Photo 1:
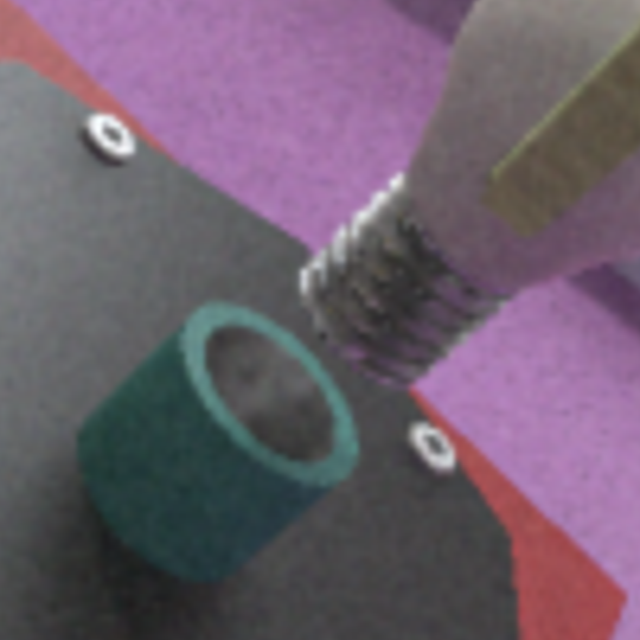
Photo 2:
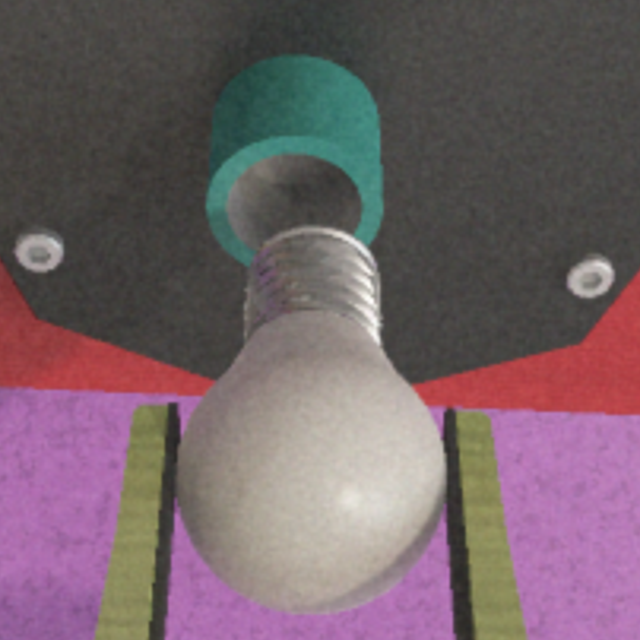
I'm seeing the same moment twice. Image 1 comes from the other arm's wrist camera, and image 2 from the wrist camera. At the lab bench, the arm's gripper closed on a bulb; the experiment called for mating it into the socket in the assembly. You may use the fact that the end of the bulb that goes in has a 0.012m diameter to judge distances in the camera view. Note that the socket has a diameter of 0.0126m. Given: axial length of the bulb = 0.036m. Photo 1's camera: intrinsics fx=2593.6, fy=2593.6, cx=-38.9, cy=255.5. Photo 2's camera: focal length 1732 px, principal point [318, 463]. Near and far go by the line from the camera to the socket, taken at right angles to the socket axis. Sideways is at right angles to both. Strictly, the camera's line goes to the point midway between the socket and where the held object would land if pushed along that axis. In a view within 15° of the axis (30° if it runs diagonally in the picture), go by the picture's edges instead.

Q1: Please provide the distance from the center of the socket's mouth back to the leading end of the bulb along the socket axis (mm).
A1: 8.1 mm

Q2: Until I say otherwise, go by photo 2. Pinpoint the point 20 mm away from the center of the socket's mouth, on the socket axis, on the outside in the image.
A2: [292, 354]

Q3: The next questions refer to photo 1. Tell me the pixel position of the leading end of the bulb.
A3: [359, 325]

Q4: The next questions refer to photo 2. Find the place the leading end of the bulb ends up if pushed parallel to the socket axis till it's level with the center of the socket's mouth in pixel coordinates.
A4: [313, 218]

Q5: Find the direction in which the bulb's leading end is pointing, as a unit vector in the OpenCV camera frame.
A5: [0.01, -0.72, 0.70]

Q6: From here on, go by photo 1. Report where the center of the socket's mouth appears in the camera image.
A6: [271, 392]

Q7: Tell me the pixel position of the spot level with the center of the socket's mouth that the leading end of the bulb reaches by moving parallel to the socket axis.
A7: [287, 390]

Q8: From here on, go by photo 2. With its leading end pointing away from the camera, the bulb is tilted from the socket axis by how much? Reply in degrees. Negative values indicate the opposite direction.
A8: 0

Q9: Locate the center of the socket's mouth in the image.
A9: [294, 209]

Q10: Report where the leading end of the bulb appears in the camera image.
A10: [313, 274]

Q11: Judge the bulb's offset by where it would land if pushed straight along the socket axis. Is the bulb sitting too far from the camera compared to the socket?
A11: Yes

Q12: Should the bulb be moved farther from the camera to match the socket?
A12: No

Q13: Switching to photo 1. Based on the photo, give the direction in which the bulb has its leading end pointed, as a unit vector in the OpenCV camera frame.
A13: [-0.56, 0.61, 0.56]

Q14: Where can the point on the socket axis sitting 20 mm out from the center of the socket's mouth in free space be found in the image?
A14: [454, 224]

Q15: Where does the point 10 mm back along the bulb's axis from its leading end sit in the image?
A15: [452, 240]

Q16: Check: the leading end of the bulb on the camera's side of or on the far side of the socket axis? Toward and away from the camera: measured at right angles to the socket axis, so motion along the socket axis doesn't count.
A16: far side

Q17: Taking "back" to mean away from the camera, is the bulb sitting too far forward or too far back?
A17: too far back
